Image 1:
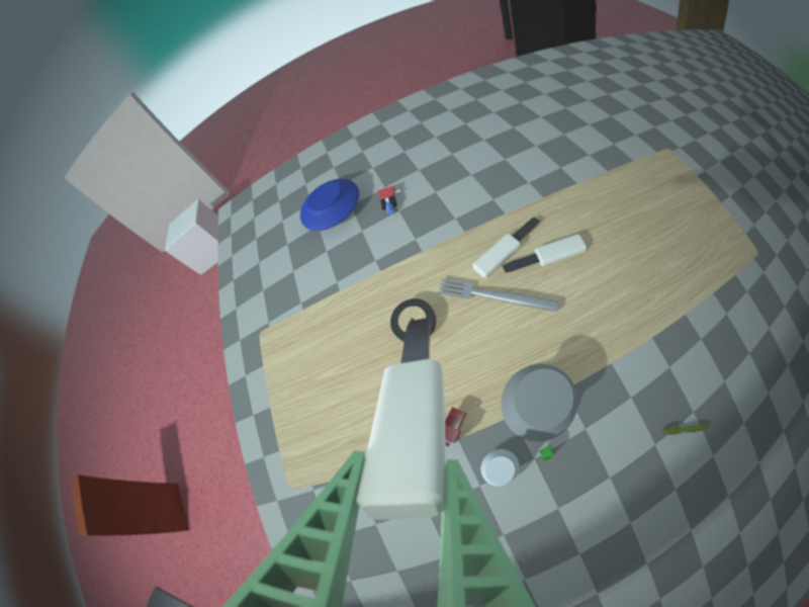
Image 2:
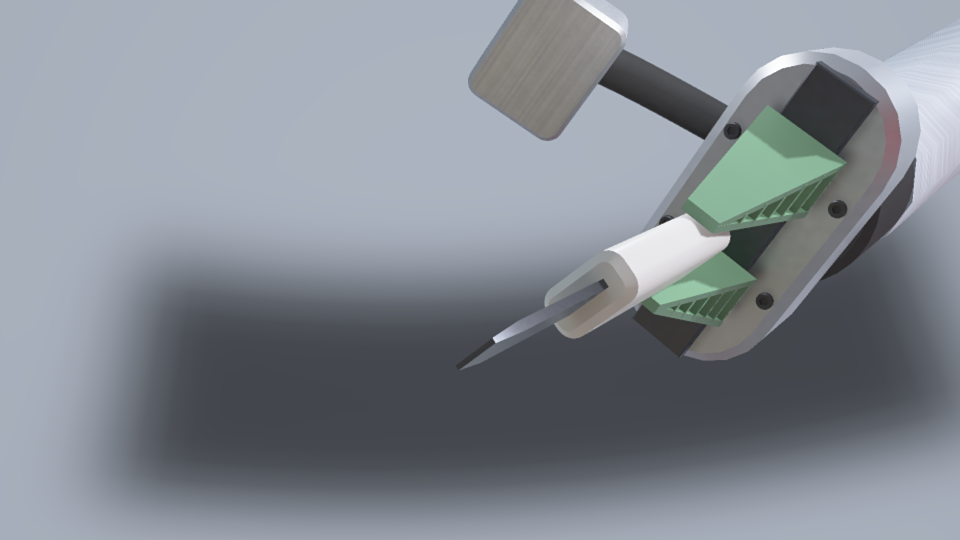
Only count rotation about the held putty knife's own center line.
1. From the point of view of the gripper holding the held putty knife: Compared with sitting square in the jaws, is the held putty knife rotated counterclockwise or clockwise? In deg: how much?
counterclockwise, 18°
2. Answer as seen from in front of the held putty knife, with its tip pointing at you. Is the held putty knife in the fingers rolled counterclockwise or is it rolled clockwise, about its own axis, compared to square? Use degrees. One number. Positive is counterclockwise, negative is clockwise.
-18
